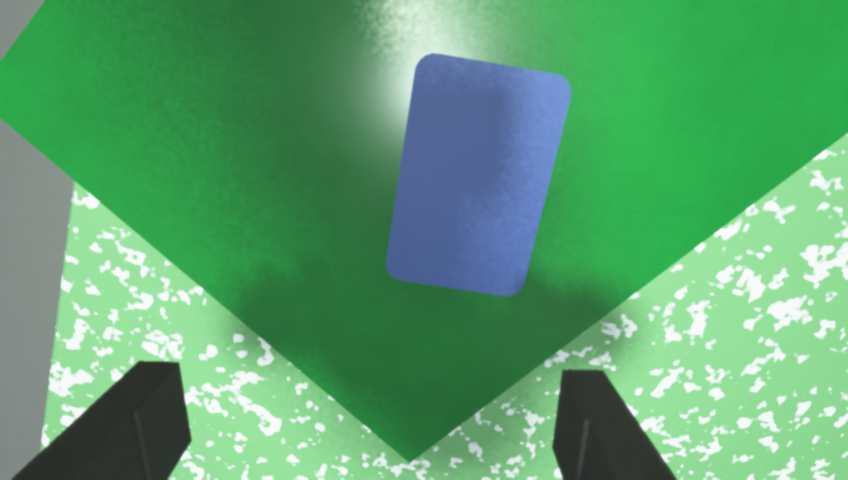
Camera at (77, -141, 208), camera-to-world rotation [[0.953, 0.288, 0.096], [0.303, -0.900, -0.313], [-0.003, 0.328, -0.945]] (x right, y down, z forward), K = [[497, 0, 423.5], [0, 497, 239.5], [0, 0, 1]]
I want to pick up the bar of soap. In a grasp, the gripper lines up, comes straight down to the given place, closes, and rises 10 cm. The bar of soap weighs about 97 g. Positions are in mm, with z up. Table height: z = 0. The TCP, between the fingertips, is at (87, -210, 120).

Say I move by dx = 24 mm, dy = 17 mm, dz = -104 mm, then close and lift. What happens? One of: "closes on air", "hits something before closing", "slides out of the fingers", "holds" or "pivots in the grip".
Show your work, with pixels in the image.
Open fingertips: (369, 221) and (563, 225)
Their height above the table: 15 mm
Way in: clear.
The fingers overlap it by 10 mm from their tips.
Width at the pads: 57 mm
Once gripped, the pads press on it about 5° from head-on.
Weight: about 97 g
Center of mass: (470, 177), 19 mm horizontally from the middle of where it's gripped
The pads can hold that.
Answer: holds

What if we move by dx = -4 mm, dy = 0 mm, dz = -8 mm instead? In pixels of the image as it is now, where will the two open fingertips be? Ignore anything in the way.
(184, 373) and (530, 380)

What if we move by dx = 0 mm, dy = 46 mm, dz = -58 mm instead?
(300, 151) and (567, 157)

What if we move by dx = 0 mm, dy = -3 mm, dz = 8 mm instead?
(165, 440) and (560, 448)
